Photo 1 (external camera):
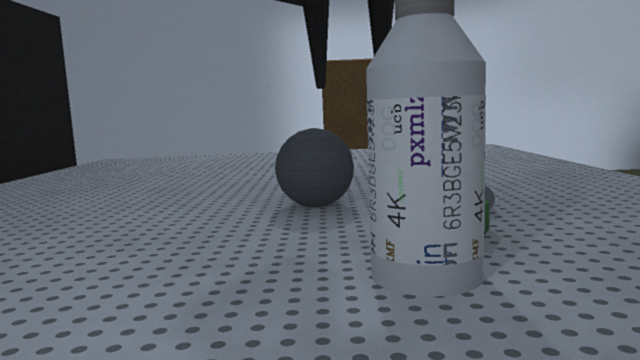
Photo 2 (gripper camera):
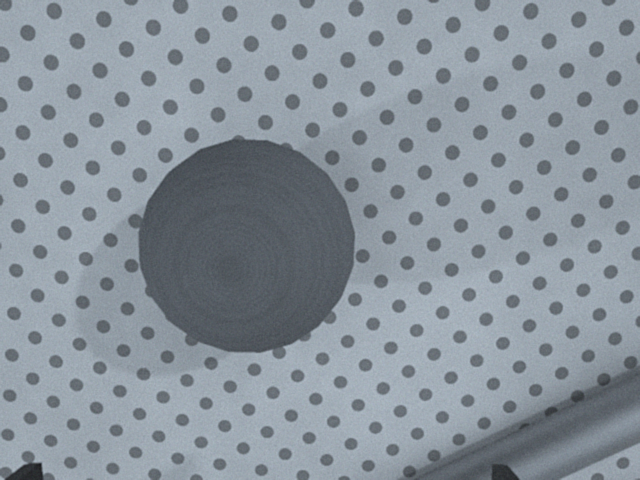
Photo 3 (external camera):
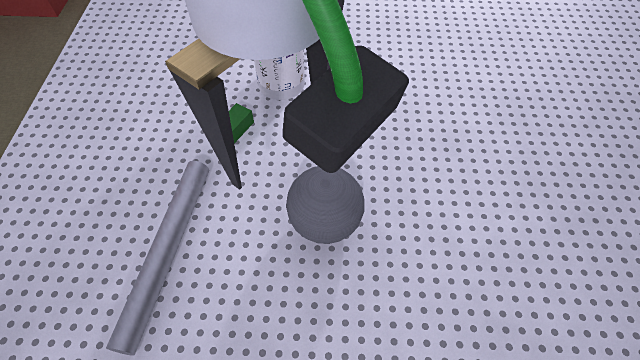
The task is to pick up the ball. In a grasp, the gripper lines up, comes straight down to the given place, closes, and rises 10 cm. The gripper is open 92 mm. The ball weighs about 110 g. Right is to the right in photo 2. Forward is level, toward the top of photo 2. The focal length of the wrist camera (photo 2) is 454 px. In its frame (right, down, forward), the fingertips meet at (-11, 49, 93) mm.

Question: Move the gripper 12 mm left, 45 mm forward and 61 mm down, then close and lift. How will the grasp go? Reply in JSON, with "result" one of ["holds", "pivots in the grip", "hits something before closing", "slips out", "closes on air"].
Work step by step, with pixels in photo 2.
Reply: Open fingertips: (104, 222) and (390, 223)
Their height above the table: 42 mm
Way in: clear.
The fingers overlap it by 28 mm from their tips.
Width at the pads: 67 mm
Once gripped, the pads press on it about 15° from head-on.
Weight: about 110 g
Center of mass: (250, 245), 9 mm horizontally from the middle of where it's gripped
The pads can hold that.
Answer: {"result": "holds"}
